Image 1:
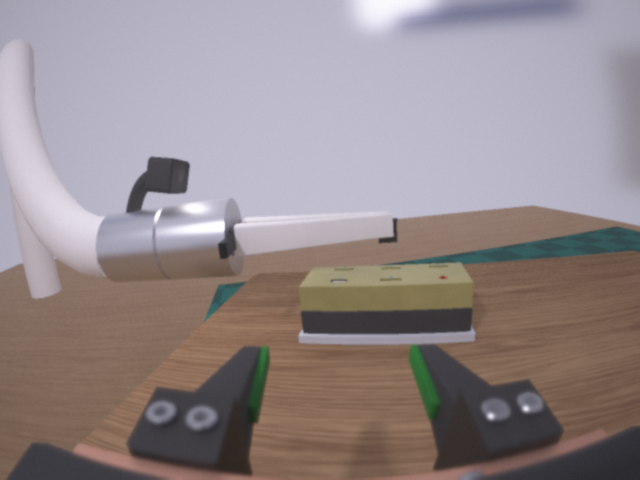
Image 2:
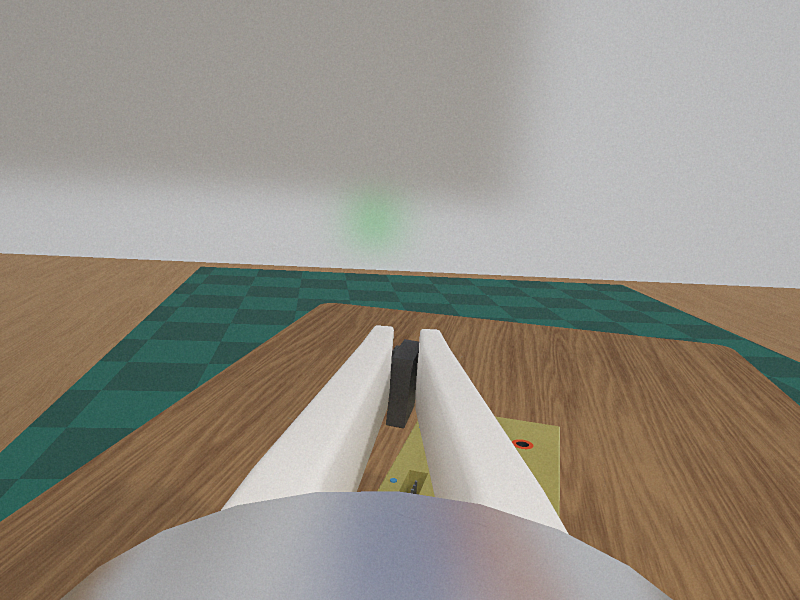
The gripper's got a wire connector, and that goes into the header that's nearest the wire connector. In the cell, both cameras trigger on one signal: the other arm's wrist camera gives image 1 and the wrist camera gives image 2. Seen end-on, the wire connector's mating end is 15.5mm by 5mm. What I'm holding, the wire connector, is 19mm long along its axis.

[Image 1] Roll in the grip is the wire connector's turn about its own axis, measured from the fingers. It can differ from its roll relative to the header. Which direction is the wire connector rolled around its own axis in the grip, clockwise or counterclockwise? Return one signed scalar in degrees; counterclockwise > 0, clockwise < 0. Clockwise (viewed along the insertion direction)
-9
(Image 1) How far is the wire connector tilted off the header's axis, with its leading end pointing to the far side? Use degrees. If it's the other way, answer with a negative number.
3
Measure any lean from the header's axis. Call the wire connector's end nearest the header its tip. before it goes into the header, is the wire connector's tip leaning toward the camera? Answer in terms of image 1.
no
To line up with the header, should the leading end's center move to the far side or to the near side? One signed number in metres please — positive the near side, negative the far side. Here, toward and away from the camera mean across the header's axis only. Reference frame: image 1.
0.005
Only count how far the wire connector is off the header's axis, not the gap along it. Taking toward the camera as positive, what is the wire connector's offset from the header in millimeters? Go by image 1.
-5 mm
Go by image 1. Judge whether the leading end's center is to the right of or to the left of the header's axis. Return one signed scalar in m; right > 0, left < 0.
-0.002
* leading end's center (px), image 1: (388, 242)
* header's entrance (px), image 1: (391, 268)
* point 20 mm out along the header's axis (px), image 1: (390, 244)
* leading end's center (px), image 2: (400, 416)
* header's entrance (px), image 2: (412, 484)
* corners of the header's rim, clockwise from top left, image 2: (409, 469), (428, 473), (416, 500), (395, 496)
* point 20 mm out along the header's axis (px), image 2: (417, 418)
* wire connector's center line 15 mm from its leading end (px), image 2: (406, 364)
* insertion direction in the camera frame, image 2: [-0.07, 0.97, 0.22]
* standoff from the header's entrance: 0.021 m
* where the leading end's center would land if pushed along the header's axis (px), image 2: (395, 485)
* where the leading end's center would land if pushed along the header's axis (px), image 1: (389, 266)
